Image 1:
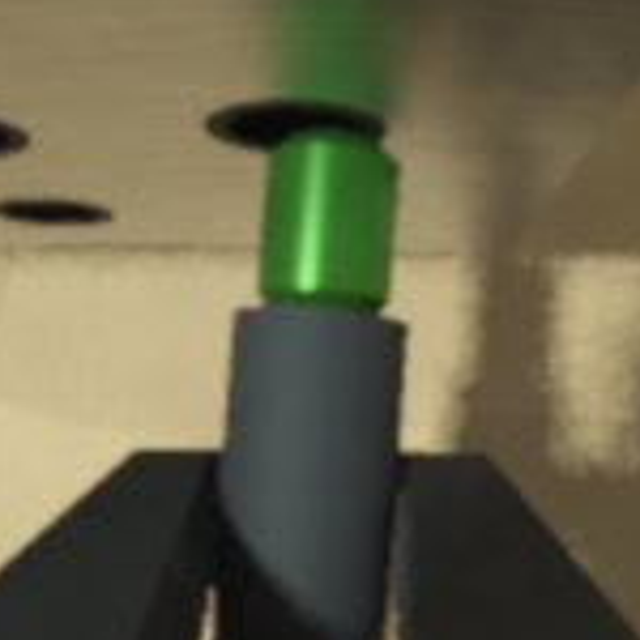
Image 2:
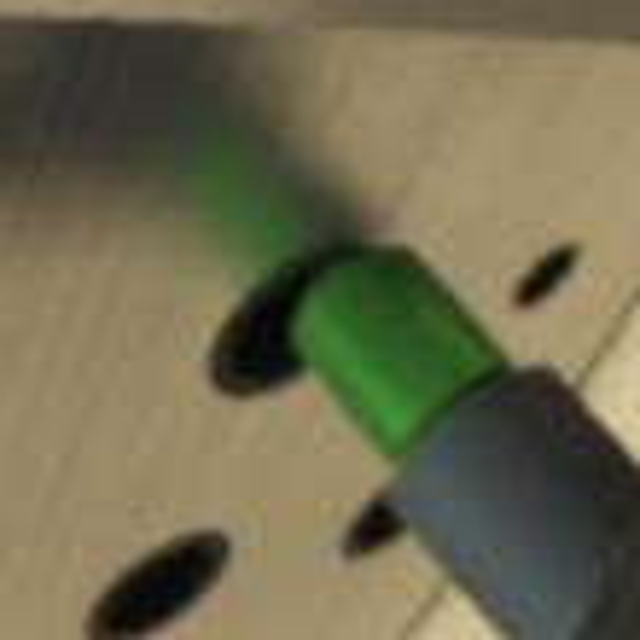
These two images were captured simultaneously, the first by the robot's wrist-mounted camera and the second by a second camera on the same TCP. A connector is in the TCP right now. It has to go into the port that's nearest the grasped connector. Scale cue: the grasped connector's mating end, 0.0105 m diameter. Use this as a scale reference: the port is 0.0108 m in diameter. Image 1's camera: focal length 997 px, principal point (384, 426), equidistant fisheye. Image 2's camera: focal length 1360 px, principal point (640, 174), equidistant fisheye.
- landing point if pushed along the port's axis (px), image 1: (335, 140)
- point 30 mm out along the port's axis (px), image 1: (280, 526)
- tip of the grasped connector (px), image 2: (344, 287)
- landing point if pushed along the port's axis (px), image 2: (341, 284)
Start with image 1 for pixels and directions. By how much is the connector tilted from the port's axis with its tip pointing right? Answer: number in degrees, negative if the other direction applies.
2.6
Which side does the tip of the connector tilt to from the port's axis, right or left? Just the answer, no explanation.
right
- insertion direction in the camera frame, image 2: [-0.69, -0.62, 0.39]
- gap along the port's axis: 0.3 mm
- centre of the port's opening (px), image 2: (295, 322)
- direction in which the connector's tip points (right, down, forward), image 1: [0.07, -1.00, 0.02]
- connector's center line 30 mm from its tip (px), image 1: (305, 527)
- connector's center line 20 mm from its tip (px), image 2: (535, 510)
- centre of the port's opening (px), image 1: (295, 129)
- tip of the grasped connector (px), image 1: (335, 144)
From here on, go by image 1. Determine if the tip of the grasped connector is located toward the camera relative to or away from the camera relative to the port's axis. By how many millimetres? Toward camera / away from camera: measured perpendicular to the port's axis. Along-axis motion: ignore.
away, 2.5 mm
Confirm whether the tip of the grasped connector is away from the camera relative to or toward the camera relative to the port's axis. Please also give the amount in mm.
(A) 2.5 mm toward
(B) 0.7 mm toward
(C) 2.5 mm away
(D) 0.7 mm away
C
